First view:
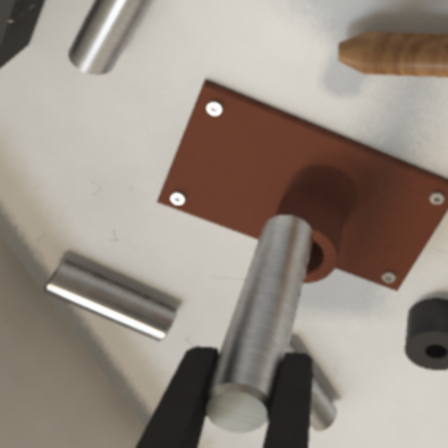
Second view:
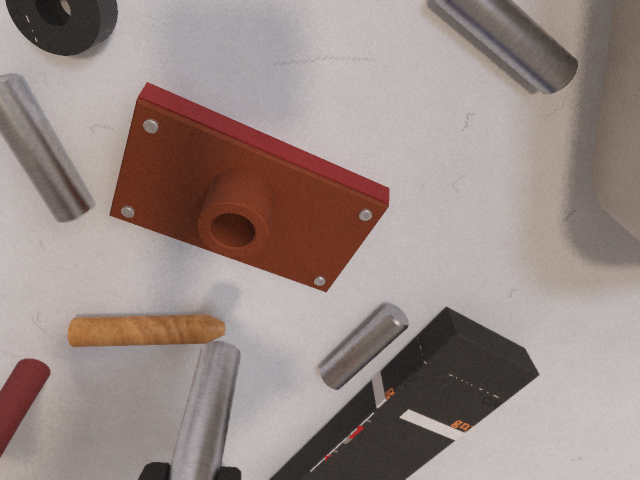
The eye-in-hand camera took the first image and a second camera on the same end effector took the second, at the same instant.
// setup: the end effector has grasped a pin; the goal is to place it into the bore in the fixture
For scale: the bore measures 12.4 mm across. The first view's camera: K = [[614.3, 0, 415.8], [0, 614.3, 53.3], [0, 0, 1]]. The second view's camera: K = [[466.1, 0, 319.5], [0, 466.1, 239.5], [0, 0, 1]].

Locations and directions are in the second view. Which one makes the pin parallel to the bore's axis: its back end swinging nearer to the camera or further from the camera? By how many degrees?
0°
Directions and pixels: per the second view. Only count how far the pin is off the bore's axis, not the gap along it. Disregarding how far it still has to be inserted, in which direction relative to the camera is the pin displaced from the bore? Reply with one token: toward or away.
away
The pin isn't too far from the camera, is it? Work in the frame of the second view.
Yes, it is.
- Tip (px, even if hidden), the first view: (288, 233)
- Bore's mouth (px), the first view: (301, 256)
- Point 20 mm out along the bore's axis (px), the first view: (287, 313)
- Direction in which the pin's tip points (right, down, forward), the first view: [0.00, -0.40, 0.92]
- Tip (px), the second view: (221, 351)
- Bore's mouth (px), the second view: (232, 231)
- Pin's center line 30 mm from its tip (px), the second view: (197, 457)
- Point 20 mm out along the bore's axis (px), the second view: (219, 282)
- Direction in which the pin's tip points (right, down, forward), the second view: [0.02, -0.64, 0.76]
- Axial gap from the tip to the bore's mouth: 21.7 mm
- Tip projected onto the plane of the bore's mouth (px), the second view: (234, 294)
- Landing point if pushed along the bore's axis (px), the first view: (304, 176)
